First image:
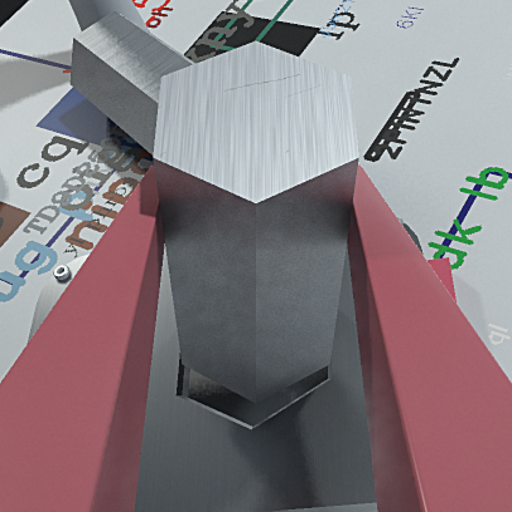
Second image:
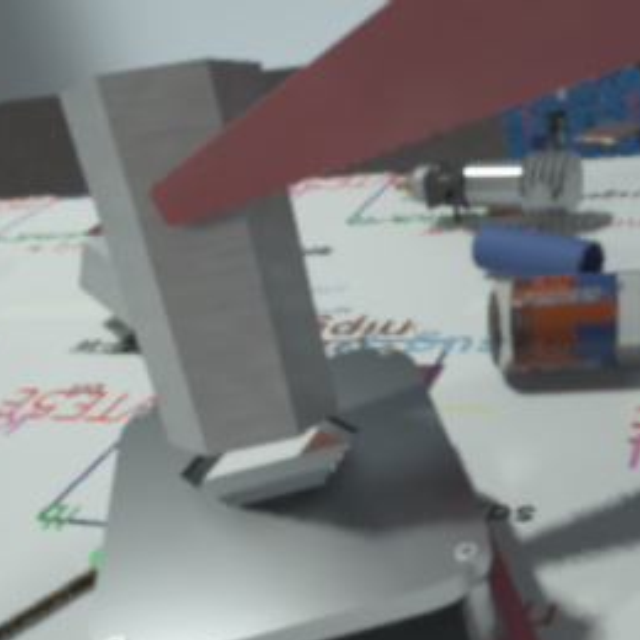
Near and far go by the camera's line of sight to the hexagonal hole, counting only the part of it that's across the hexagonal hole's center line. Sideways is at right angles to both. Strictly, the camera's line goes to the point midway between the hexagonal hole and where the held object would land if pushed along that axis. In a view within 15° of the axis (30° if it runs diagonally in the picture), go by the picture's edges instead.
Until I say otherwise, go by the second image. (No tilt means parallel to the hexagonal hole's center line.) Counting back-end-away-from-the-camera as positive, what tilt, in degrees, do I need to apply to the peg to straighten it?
-14 degrees
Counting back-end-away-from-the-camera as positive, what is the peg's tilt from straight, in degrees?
14 degrees
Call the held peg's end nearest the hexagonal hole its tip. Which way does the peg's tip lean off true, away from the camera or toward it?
Toward
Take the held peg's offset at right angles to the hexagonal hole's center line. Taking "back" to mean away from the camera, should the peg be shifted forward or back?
forward
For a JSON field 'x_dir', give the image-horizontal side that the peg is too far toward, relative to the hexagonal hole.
left
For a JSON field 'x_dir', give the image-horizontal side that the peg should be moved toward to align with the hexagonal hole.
right
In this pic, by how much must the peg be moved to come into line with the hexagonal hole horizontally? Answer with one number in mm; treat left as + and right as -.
-1 mm
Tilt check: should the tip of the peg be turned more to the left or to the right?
right
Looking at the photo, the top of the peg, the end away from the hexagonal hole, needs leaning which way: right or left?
left
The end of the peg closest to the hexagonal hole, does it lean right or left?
It leans left.
